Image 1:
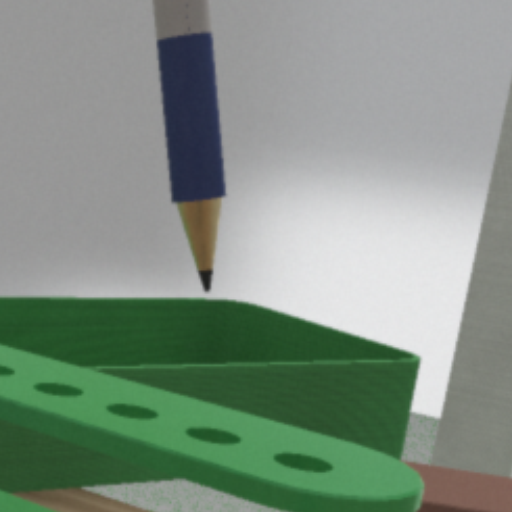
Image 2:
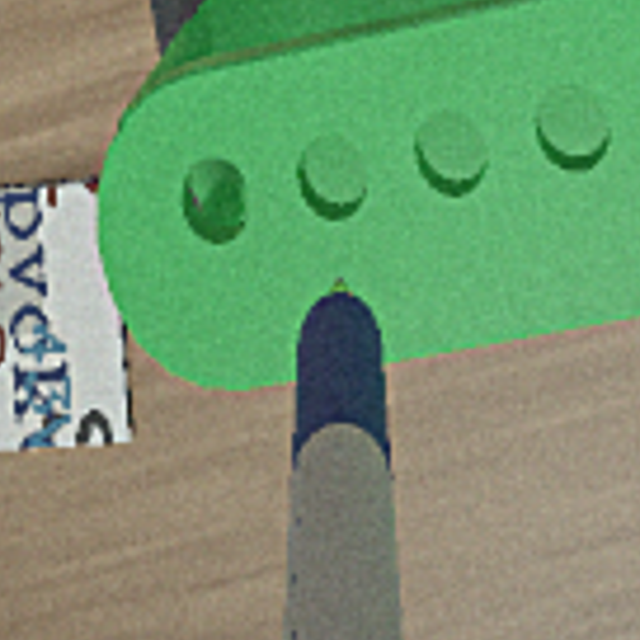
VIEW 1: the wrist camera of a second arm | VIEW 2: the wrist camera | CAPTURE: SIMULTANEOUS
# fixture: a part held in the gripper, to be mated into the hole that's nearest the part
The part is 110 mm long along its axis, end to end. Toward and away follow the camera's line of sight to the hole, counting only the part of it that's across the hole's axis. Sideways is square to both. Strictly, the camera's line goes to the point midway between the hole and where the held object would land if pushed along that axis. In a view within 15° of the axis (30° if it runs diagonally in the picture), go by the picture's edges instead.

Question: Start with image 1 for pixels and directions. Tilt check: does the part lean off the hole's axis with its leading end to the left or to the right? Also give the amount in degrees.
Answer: 14° right
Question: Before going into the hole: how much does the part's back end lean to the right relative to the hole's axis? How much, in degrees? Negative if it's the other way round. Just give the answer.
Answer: -14
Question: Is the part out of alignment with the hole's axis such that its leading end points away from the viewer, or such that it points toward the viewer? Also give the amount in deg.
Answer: 1° toward
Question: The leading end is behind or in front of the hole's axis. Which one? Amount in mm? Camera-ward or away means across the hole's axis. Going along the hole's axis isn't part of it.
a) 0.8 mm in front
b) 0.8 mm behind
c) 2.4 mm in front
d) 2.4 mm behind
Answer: d
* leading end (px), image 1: [207, 292]
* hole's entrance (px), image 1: [213, 435]
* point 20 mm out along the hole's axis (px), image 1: [236, 295]
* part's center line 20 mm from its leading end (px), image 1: [194, 146]
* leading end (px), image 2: [339, 283]
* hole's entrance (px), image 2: [332, 176]
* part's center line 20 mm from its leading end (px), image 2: [340, 390]
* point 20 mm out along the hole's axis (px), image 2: [291, 290]
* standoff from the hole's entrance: 19.5 mm
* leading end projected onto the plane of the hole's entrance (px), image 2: [372, 172]
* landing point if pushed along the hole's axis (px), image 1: [186, 426]
